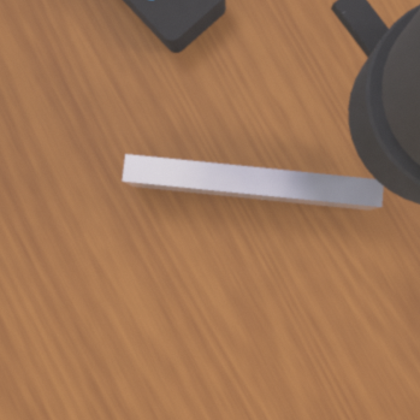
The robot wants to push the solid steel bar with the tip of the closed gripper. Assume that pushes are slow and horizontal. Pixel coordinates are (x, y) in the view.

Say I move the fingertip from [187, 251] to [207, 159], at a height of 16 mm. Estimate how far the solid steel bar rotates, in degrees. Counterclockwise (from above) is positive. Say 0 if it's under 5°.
-20

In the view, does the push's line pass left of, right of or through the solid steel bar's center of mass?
Left of it

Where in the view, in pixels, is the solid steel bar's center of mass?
[252, 183]

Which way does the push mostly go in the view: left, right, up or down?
up
